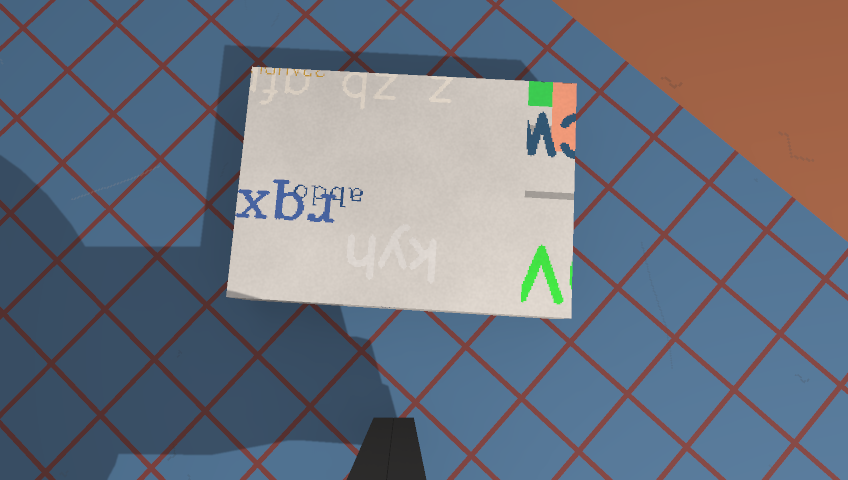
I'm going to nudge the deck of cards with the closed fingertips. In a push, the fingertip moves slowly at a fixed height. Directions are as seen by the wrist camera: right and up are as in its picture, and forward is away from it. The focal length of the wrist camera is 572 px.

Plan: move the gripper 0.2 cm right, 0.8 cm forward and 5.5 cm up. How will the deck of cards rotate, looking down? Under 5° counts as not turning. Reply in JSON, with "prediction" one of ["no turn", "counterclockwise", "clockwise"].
{"prediction": "no turn"}

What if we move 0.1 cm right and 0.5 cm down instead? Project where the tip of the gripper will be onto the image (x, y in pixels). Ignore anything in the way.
(399, 455)

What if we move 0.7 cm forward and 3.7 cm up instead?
(395, 291)
